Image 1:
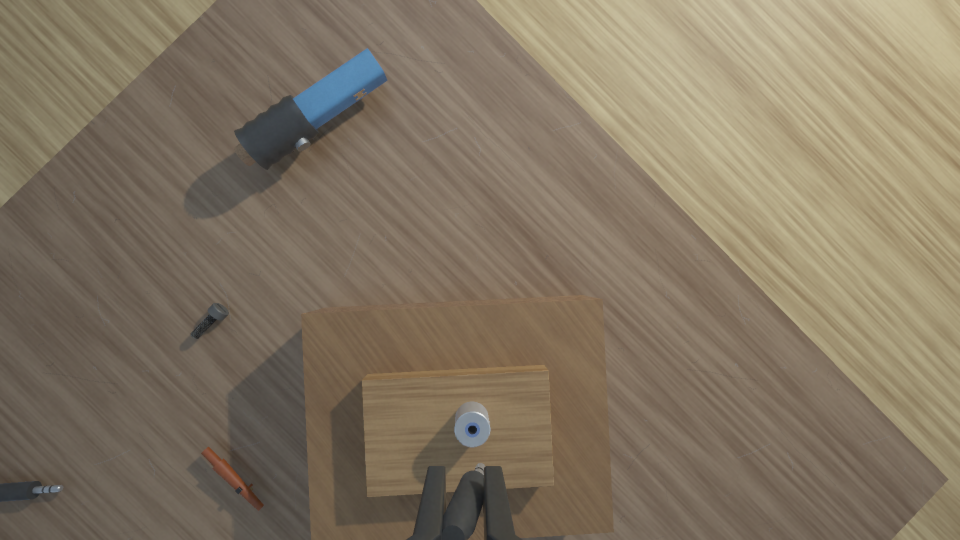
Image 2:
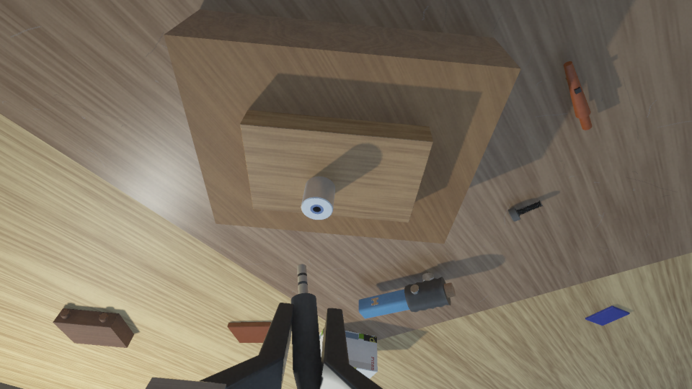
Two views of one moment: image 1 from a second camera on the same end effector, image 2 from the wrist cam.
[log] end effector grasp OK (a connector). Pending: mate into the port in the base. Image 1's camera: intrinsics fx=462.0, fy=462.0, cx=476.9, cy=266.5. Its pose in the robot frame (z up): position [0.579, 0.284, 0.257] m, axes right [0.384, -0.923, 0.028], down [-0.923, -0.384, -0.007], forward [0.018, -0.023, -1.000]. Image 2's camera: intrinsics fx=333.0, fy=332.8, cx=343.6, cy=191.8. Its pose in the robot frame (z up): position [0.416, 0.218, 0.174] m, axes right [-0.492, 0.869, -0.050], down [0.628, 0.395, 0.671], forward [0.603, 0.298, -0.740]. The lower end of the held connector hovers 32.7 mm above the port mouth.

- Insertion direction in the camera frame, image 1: [-0.03, 0.01, 1.00]
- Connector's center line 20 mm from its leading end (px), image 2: (304, 315)
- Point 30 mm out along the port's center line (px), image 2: (308, 263)
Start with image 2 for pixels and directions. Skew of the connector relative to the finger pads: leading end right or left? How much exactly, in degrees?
11° left
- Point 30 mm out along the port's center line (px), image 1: (473, 459)
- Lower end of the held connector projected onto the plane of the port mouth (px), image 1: (478, 433)
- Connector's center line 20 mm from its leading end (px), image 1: (470, 493)
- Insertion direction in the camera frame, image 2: [0.05, -0.67, 0.74]
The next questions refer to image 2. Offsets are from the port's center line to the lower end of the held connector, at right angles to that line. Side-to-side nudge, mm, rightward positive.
2 mm
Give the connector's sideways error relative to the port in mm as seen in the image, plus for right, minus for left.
-2 mm
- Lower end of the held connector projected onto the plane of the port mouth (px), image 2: (312, 206)
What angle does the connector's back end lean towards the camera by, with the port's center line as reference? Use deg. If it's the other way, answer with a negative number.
-1
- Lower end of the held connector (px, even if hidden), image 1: (481, 467)
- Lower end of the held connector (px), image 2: (301, 265)
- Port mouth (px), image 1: (472, 429)
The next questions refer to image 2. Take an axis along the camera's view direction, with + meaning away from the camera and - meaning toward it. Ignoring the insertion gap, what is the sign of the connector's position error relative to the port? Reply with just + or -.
-
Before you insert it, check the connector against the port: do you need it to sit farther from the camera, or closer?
Farther
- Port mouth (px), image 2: (316, 209)
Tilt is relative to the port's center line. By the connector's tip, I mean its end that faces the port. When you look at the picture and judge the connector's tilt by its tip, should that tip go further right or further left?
The tip should go further right.
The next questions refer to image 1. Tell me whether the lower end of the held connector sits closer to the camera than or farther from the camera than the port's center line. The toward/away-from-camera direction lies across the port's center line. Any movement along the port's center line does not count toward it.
Farther
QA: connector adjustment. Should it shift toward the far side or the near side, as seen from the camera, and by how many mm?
Near side, 2 mm
